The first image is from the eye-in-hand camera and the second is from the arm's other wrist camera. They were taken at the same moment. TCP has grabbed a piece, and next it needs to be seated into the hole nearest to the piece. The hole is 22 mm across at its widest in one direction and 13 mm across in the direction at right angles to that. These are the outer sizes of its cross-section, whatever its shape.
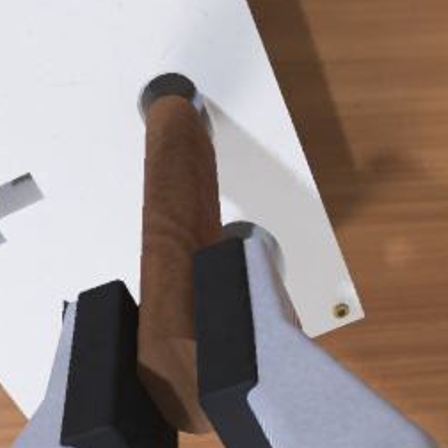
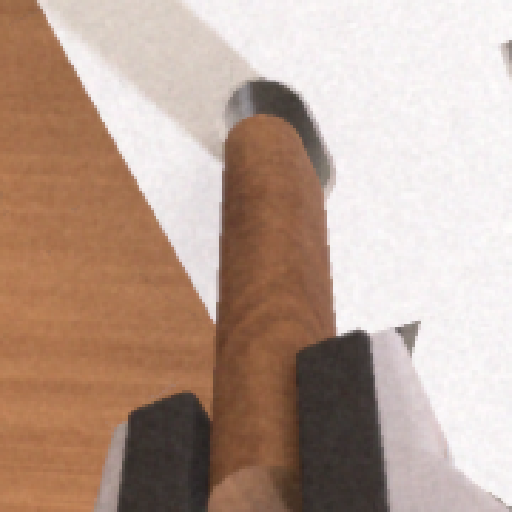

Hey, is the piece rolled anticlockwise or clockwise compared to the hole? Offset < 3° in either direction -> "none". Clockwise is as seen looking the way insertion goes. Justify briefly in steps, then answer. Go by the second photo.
Across its leading end, its midline runs from (239, 191) to (311, 162)
Matched to the hole, that would run from (239, 191) to (311, 162)
So it's rolled about 0°
So: none
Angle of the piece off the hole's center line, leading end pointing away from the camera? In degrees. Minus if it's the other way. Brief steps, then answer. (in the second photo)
If it were straight, the piece would be seen about 30° from end-on
It's seen about 27° from end-on
Its rear end leans 30 - 27 = 3° nearer to the camera, so its leading end points further from the camera
So: 3
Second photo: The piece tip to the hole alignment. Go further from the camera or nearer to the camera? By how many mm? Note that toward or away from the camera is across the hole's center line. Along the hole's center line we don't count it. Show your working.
The second photo: leading end at (274, 177), hole at (276, 149)
The first photo: leading end at (181, 138), hole at (178, 120)
Let g be the gap along the axis, d the offset away from the second photo's camera, and s the offset to the right in the second photo
s ≈ 0.4 mm
In the second photo it looks 4.0 mm out along the axis: 0.48 g + 0.88 d = 4.0
In the first photo it looks 3.8 mm out along the axis: 0.42 g - 0.84 d - 0.35 s = 3.8
Solving: g = 8.8 mm, d = -0.3 mm
So: further, 0.3 mm
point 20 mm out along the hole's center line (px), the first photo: (189, 160)
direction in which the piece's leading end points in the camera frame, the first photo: [0.00, -0.65, 0.76]
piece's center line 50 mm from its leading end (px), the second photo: (279, 375)
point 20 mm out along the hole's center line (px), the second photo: (264, 218)
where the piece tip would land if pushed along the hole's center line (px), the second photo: (279, 148)
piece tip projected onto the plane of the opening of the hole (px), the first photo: (176, 121)
